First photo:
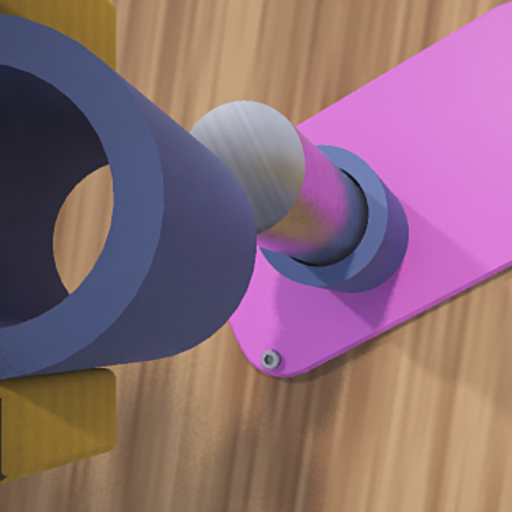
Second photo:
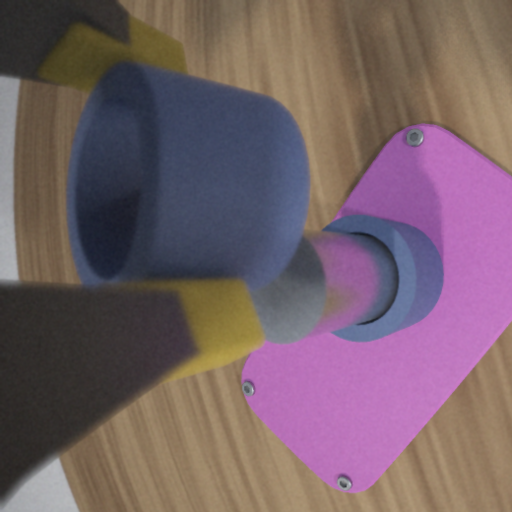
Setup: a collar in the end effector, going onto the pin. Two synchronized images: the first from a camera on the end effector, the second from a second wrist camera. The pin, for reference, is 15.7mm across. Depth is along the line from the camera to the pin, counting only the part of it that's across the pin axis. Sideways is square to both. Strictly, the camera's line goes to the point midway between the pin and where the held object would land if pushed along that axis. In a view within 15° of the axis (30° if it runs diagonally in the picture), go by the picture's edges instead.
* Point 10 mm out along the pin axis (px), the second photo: (227, 290)
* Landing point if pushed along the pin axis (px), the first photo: (195, 256)
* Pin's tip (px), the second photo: (277, 285)
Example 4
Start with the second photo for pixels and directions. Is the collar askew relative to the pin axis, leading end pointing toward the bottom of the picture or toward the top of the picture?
Up
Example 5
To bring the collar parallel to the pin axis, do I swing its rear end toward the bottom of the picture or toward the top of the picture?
Up
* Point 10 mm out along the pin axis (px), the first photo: (183, 135)
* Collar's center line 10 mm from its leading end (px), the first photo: (66, 222)
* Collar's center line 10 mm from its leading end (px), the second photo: (169, 189)
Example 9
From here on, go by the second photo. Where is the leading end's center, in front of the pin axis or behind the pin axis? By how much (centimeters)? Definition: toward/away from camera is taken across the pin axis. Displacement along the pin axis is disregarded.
0.0 cm
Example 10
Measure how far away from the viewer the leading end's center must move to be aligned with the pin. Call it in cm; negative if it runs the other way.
0.0
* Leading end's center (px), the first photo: (139, 244)
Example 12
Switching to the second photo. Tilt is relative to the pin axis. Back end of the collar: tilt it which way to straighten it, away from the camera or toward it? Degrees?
Toward the camera, 9°
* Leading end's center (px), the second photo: (239, 191)
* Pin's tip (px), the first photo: (240, 168)
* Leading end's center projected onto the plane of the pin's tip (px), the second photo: (282, 199)
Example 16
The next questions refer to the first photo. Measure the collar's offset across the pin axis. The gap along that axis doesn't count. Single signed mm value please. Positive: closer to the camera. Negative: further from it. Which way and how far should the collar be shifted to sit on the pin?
1
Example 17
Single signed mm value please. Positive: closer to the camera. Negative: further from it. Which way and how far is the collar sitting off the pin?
-1
